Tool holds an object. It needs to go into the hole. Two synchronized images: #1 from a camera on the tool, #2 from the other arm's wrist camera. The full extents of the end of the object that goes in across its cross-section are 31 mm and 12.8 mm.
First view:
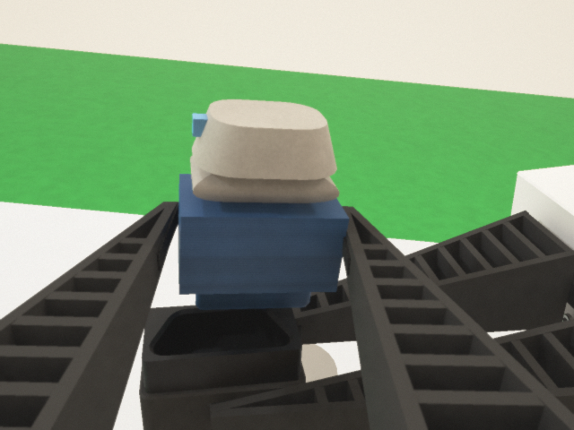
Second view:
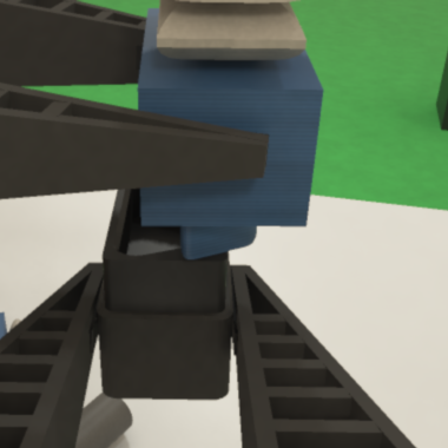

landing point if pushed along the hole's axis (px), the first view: [250, 305]
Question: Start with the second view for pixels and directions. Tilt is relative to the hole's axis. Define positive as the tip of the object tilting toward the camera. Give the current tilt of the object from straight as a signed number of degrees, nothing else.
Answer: -4
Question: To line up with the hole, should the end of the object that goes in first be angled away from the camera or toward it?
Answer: toward
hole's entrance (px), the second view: [168, 209]
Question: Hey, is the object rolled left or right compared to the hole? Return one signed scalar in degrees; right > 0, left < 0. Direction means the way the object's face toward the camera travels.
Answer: 1
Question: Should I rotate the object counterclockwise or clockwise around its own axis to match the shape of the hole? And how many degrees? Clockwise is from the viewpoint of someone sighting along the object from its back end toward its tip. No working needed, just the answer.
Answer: clockwise, 1°
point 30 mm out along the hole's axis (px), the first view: [219, 227]
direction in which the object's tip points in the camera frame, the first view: [-0.11, 0.89, 0.44]
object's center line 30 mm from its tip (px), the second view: [223, 48]
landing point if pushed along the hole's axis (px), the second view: [215, 231]
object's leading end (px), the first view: [250, 295]
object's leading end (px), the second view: [216, 214]
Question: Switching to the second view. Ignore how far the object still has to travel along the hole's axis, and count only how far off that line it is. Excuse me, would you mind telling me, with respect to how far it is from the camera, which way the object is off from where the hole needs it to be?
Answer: Too near the camera
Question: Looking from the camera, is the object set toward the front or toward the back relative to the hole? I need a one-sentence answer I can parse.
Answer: It is set toward the front.
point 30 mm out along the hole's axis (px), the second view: [167, 51]
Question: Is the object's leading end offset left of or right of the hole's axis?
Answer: right
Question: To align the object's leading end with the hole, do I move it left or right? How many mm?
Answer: left, 9.0 mm
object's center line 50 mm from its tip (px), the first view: [267, 121]
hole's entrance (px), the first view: [221, 327]
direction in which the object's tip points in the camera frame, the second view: [-0.01, 0.82, 0.58]
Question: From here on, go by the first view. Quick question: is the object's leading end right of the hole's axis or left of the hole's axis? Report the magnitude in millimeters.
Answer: right, 7.9 mm
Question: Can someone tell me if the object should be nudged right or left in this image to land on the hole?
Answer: It should be nudged left.
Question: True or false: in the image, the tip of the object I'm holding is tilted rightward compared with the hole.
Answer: False
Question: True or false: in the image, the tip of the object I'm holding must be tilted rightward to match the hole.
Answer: True
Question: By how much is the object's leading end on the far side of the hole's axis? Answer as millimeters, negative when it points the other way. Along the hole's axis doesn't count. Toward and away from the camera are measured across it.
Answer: 9.6
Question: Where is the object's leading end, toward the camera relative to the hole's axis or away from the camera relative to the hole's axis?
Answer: away
